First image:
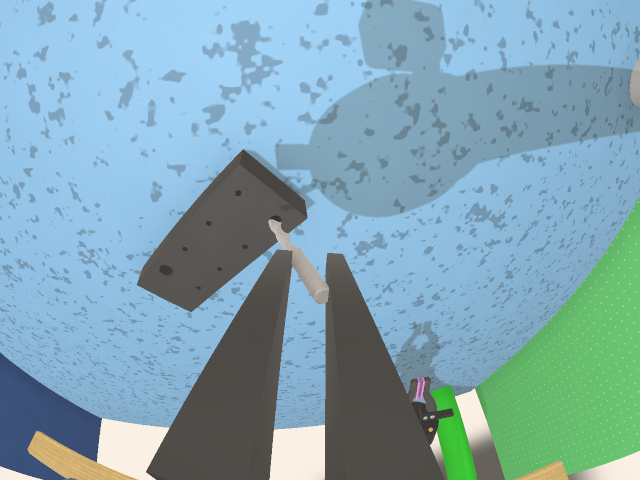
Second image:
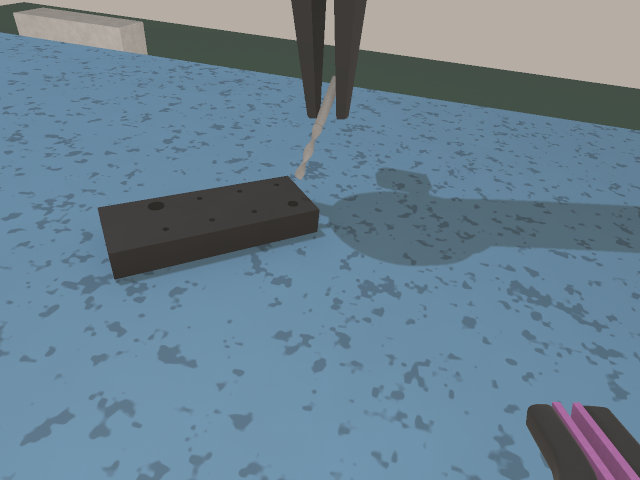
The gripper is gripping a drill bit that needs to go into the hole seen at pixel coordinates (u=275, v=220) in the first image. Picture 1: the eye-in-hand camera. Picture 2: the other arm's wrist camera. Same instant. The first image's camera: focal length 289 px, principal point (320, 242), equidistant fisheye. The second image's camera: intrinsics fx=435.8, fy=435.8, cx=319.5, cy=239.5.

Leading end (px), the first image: (273, 222)
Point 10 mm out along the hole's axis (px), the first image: (275, 232)
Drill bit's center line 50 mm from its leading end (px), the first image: (305, 269)
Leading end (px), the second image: (298, 177)
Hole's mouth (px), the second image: (293, 203)
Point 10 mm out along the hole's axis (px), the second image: (293, 190)
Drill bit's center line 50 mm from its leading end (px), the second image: (326, 105)
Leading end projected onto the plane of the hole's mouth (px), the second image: (297, 196)
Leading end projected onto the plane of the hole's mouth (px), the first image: (273, 206)
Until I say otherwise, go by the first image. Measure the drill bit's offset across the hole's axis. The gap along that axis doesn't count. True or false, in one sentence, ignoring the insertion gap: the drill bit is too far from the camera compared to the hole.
False, it is not too far from the camera.
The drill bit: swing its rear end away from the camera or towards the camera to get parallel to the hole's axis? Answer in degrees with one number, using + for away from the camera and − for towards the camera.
19
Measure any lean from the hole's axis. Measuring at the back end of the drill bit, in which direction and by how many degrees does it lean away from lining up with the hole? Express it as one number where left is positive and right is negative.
-12°
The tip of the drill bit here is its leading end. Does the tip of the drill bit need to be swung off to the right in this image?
Yes.
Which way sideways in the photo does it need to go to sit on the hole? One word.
right
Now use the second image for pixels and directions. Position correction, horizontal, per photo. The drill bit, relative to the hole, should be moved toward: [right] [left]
Left
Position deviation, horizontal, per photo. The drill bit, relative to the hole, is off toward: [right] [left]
Right
